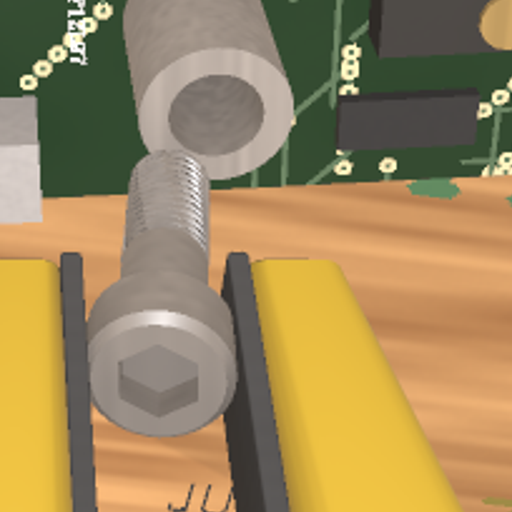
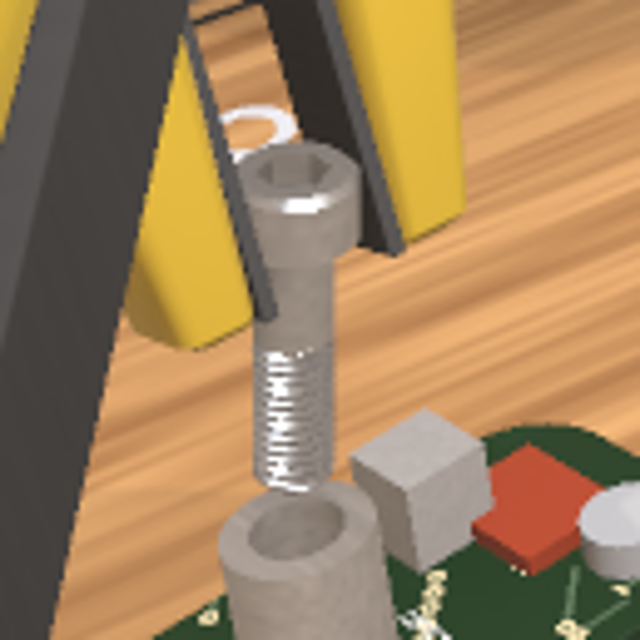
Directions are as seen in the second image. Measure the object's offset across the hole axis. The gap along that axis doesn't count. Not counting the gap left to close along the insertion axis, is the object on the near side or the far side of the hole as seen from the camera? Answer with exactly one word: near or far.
far
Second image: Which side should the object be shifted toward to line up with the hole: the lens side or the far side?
the lens side
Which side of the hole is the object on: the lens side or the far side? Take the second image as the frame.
the far side
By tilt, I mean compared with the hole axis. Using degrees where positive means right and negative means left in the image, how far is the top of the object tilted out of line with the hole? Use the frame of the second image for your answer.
9°
